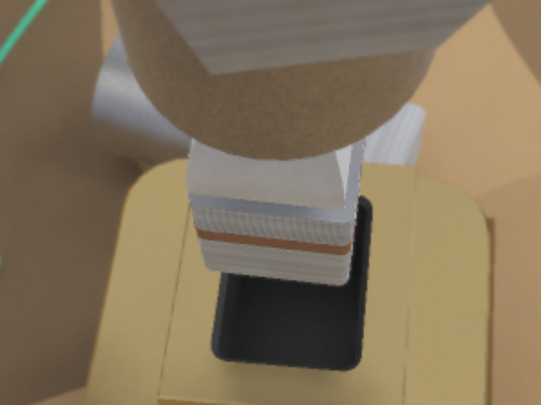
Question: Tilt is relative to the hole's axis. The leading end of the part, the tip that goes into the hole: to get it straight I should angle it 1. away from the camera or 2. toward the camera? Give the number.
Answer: 2
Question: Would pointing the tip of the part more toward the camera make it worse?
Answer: No
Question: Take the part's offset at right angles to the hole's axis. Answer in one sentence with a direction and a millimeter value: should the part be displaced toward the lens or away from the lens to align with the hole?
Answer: It should be displaced 4.2 mm toward the lens.
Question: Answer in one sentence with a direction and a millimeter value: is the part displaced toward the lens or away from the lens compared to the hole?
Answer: It is displaced 4.2 mm away from the lens.
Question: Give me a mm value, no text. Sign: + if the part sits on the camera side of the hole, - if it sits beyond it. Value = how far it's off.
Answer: -4.2
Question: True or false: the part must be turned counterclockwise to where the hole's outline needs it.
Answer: True
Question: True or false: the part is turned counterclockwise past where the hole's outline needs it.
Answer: False
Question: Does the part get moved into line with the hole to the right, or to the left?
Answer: right
